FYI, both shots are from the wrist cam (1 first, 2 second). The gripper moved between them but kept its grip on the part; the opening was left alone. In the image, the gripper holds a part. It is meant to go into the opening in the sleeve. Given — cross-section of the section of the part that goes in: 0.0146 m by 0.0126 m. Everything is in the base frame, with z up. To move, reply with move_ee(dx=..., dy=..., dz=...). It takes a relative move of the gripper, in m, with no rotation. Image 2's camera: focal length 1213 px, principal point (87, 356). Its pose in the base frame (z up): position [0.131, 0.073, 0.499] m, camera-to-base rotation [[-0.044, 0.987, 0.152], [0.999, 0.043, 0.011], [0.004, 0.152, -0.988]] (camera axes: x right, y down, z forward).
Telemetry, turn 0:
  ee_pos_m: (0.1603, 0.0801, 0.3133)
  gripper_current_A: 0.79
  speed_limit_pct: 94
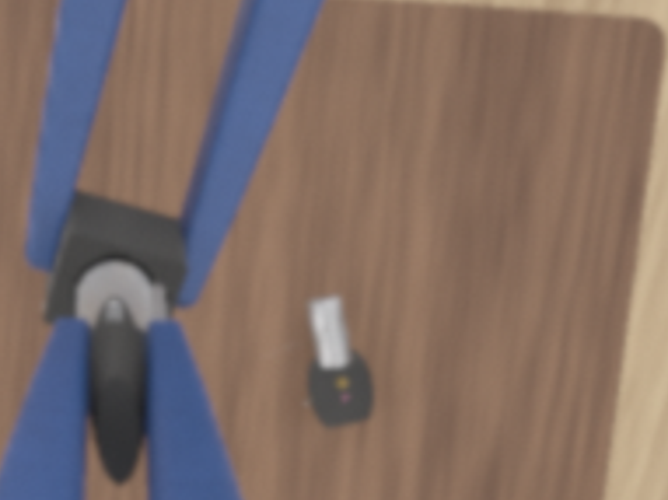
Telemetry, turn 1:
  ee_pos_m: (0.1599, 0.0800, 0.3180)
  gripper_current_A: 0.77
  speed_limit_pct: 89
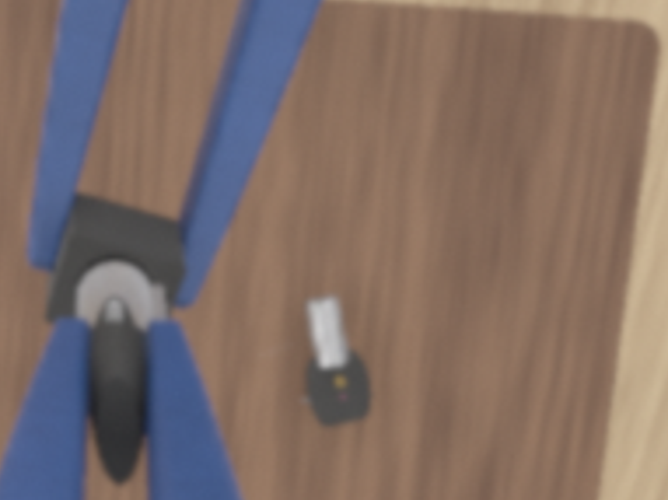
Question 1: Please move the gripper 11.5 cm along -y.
move_ee(dx=0.0000, dy=-0.1150, dz=0.0000)

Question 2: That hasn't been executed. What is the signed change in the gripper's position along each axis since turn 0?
(-0.0004, -0.0001, 0.0047)
